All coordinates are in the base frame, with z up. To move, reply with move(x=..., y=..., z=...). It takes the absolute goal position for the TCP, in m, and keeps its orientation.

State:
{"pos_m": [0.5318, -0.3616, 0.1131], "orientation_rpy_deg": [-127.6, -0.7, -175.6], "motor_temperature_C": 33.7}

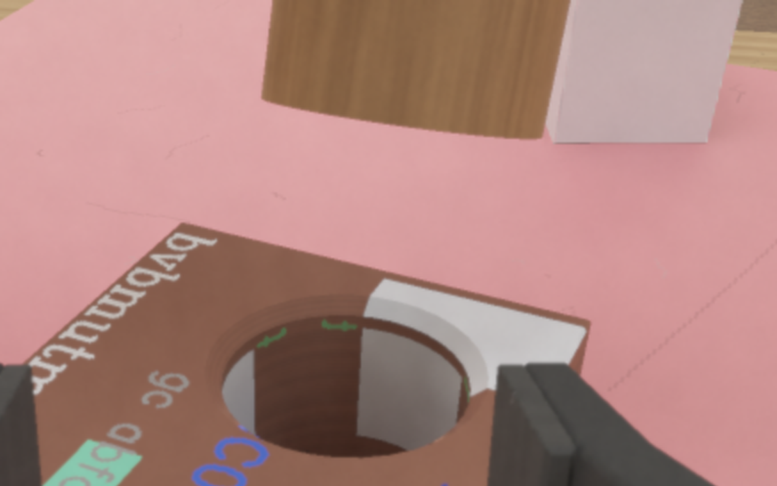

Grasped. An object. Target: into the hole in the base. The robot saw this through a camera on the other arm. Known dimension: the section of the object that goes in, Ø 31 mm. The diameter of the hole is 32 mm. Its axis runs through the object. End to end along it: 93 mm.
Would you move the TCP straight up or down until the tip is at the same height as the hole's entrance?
move(x=0.5318, y=-0.3616, z=0.0805)
